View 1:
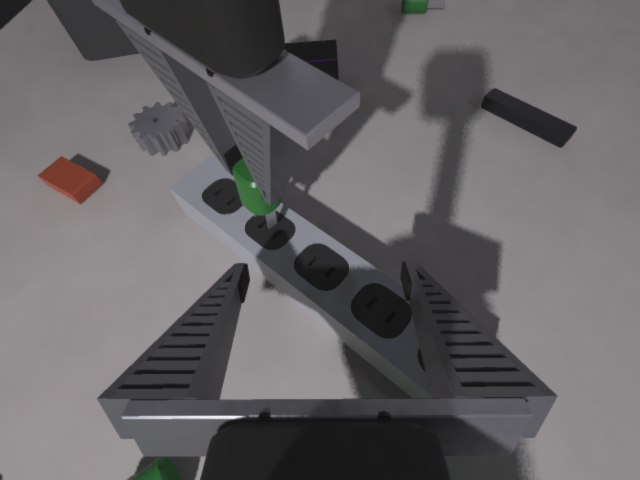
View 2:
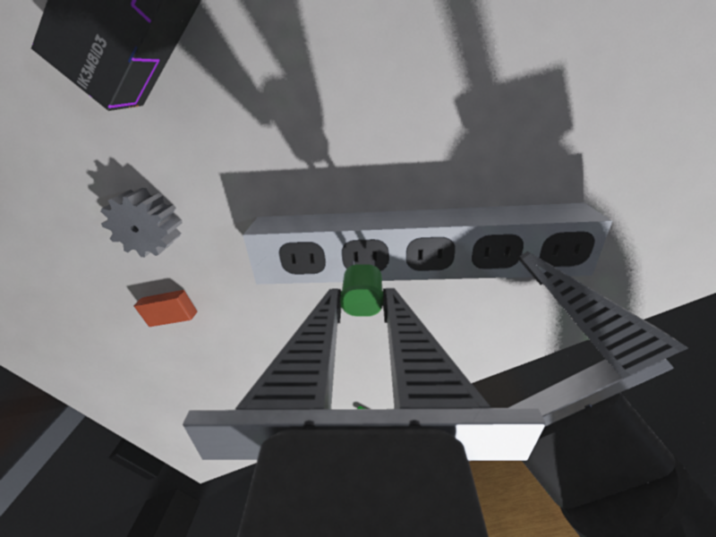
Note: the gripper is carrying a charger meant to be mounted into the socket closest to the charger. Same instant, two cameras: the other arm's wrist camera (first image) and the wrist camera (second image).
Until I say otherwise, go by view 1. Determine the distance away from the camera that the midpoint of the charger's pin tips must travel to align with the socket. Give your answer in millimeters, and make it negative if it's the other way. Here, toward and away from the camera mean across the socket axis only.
-0.7

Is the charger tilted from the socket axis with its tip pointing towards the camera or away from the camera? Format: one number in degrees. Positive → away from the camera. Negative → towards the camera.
-0.2

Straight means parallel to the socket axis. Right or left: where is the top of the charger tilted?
right

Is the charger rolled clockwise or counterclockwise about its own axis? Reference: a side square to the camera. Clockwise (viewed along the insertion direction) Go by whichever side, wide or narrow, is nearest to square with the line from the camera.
counterclockwise
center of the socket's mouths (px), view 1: (269, 228)
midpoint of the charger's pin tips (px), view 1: (265, 219)
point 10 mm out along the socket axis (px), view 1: (267, 219)
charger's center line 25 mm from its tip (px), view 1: (259, 192)
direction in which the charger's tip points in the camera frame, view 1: [0.01, 0.54, 0.84]
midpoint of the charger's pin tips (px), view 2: (363, 264)
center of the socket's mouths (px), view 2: (365, 256)
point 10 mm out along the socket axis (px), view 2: (364, 264)
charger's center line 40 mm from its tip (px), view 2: (362, 298)
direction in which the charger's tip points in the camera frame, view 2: [0.03, -0.47, 0.88]
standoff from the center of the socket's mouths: 9.0 mm
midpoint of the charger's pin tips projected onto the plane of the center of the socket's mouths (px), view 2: (363, 257)
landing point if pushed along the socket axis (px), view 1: (268, 227)

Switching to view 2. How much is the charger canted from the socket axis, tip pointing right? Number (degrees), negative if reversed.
-1.2
